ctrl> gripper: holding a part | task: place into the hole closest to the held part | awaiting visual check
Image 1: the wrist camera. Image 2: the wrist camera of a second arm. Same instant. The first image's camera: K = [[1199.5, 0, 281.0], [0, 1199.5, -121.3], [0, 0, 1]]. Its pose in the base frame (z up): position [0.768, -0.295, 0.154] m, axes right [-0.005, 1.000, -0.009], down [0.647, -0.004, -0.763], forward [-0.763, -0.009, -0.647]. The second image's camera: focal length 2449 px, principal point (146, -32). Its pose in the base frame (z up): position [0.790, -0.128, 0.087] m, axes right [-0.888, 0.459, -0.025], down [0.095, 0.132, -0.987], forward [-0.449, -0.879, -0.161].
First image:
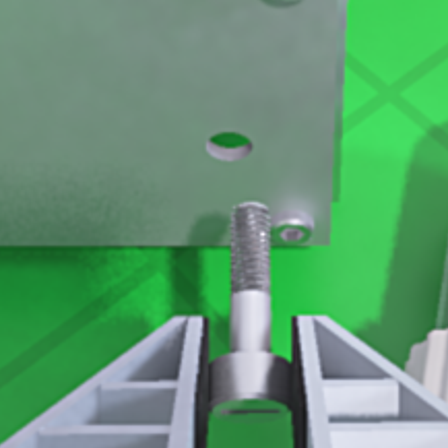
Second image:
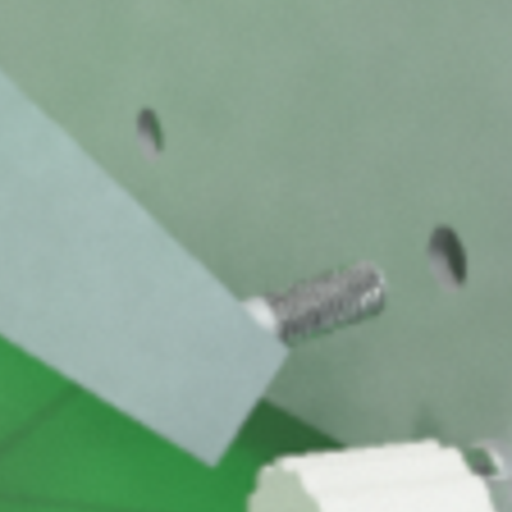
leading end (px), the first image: (250, 211)
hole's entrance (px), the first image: (229, 146)
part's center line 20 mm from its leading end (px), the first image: (250, 375)
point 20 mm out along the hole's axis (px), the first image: (222, 285)
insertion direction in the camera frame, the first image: [0.00, -0.65, 0.76]
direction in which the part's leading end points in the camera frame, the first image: [-0.02, -0.75, 0.66]
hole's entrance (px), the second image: (447, 259)
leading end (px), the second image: (372, 286)
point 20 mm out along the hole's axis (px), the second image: (251, 294)
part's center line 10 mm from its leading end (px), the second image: (274, 321)
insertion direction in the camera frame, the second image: [0.89, -0.10, 0.45]
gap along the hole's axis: 9.7 mm
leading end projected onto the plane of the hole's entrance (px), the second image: (466, 269)
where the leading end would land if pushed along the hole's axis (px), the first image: (252, 147)
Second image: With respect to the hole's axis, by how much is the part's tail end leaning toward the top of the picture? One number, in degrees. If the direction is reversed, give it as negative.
-8.2
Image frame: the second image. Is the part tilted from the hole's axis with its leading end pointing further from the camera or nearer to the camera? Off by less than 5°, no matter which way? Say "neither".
neither
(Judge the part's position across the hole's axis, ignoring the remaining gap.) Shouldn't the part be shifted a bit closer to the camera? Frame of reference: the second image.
No
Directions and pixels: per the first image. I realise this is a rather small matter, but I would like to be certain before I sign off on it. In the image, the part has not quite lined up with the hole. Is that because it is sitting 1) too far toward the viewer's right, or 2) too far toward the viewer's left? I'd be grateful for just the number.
1
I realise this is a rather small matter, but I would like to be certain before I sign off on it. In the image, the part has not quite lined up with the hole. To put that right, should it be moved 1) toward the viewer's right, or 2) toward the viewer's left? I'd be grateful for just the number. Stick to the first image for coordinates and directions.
2
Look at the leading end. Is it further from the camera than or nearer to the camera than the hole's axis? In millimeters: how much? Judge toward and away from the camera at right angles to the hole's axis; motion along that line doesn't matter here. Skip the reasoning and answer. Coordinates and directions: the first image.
0.0 mm
